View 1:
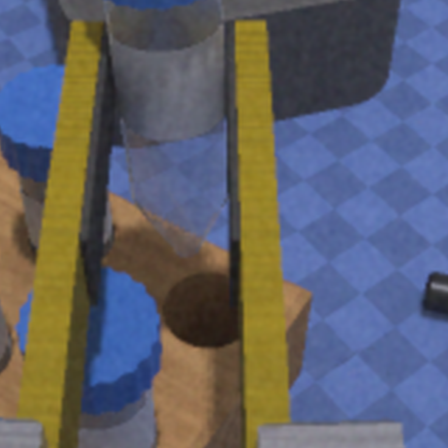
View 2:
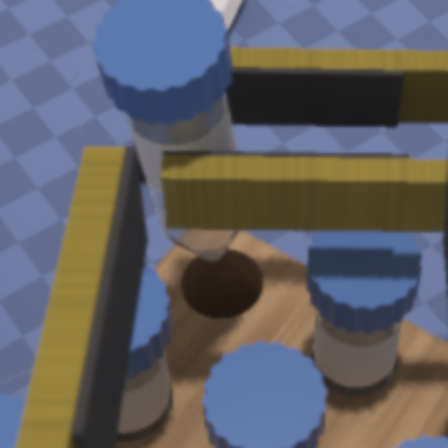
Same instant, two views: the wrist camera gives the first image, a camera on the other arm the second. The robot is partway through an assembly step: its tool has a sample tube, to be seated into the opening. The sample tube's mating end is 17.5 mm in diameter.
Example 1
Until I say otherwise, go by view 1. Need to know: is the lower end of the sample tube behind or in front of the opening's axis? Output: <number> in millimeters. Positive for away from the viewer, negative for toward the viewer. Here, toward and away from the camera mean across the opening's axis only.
1.2
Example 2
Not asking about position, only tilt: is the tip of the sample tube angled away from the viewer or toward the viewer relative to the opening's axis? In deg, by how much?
5° toward
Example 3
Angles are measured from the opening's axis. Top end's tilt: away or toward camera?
away
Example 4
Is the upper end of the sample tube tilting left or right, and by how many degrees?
Left, 3 degrees
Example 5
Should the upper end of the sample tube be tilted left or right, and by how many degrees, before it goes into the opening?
Right, 3 degrees
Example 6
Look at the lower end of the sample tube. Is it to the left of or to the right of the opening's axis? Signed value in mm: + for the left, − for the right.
4.0
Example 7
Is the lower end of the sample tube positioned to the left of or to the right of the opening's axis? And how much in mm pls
4.0 mm left
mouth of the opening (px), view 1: (208, 309)
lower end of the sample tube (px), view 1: (187, 248)
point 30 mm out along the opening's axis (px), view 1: (209, 214)
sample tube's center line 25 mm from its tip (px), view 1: (177, 148)
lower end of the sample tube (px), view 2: (213, 252)
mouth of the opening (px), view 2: (222, 283)
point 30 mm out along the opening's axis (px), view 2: (217, 205)
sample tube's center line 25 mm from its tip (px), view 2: (196, 186)
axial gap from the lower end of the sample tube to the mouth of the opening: 18.7 mm
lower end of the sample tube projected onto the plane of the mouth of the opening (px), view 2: (216, 298)
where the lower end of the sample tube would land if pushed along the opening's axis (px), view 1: (188, 304)
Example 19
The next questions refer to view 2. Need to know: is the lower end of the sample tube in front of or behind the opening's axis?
in front
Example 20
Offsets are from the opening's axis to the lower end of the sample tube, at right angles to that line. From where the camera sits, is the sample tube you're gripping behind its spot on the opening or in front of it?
In front
